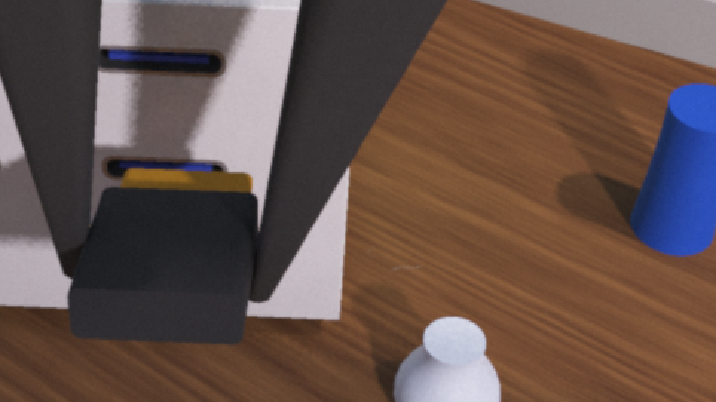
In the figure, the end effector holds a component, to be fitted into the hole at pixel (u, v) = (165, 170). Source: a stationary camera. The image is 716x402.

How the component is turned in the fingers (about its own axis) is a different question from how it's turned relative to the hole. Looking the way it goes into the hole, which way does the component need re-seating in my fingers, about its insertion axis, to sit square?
Clockwise
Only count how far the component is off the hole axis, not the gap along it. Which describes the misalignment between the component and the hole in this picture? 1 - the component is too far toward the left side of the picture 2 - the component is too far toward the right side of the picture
2
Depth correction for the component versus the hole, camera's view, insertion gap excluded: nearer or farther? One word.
farther
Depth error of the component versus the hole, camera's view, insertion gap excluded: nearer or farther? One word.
nearer
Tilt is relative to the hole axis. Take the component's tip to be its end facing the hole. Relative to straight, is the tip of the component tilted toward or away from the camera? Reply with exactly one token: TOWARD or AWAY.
AWAY
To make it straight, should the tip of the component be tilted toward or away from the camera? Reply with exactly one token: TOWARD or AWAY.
TOWARD
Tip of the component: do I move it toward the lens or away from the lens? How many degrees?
Toward the lens, 11°
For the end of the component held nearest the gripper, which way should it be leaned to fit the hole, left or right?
right
